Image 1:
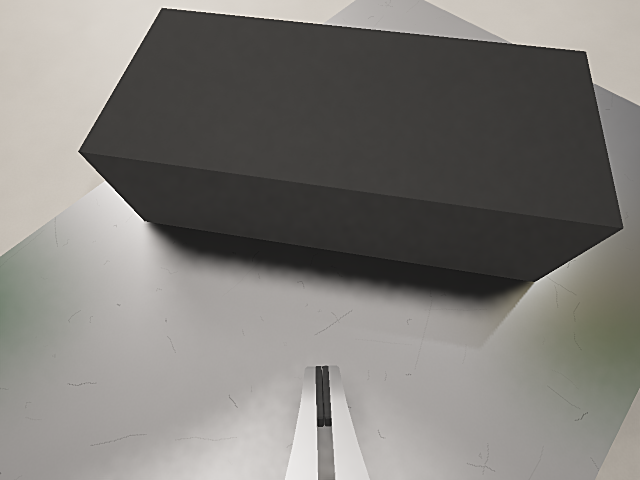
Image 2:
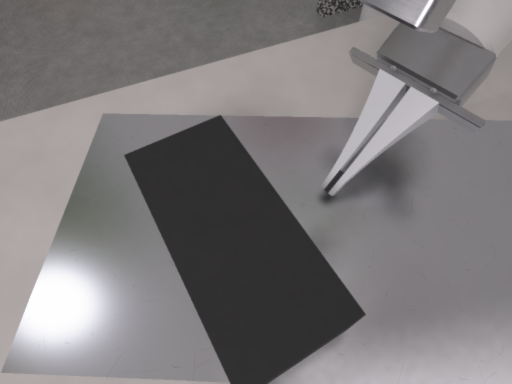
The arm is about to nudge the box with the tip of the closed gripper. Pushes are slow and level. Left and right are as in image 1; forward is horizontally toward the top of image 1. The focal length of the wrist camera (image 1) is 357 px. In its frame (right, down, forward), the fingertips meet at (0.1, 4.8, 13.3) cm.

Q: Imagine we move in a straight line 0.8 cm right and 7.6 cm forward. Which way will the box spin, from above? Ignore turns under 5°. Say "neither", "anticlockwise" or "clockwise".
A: neither

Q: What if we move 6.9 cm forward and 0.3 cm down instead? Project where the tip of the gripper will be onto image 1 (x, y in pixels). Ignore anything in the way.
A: (321, 212)

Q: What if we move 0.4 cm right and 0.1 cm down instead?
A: (333, 369)
